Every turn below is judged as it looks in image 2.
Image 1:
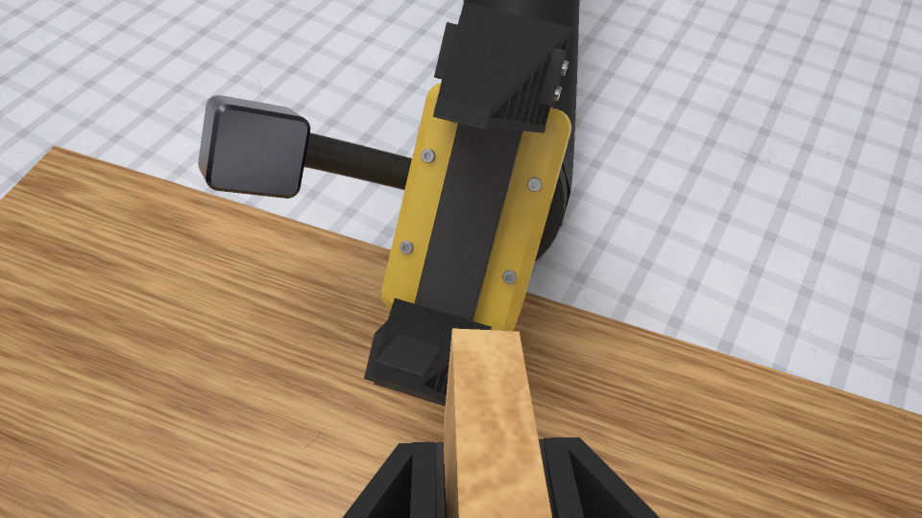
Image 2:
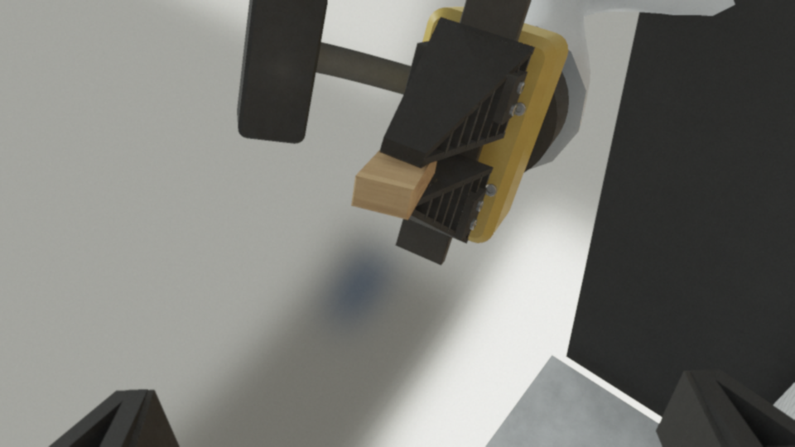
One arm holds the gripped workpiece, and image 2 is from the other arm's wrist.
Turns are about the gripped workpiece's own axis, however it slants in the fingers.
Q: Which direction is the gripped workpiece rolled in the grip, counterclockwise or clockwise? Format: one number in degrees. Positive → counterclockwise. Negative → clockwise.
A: +5
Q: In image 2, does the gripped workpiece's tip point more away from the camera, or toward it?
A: toward
